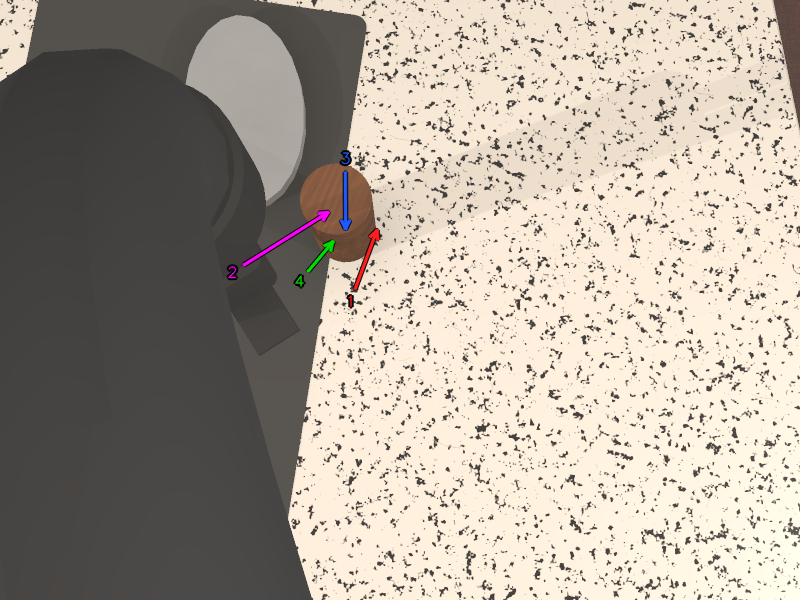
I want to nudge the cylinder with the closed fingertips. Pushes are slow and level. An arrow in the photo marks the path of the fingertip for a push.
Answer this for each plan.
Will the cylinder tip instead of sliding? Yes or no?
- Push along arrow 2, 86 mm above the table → Yes
